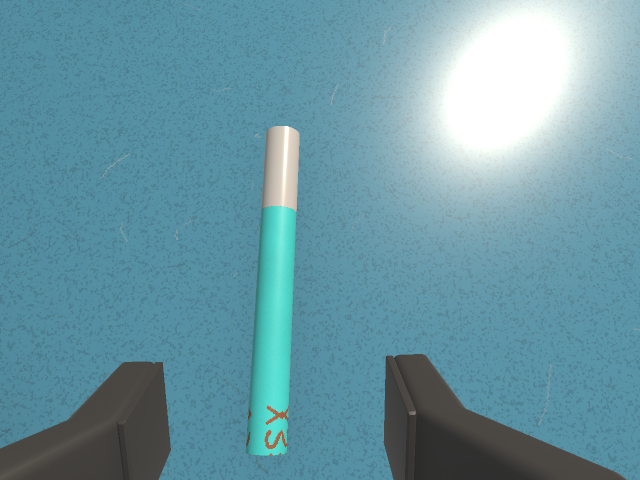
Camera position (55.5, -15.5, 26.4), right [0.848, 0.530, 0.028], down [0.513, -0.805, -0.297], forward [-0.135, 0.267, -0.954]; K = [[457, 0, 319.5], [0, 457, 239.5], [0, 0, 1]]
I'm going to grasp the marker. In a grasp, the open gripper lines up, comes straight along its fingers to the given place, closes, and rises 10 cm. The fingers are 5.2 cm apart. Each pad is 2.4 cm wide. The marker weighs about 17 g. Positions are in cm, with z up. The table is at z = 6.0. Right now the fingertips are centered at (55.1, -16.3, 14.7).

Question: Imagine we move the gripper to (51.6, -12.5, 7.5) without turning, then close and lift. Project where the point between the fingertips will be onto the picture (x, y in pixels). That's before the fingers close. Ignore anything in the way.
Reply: (267, 268)

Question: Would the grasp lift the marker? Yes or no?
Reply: Yes

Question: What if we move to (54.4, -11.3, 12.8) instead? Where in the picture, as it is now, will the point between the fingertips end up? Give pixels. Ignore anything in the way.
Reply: (349, 243)

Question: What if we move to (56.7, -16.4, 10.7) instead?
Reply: (322, 428)

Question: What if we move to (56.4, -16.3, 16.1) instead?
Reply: (321, 438)
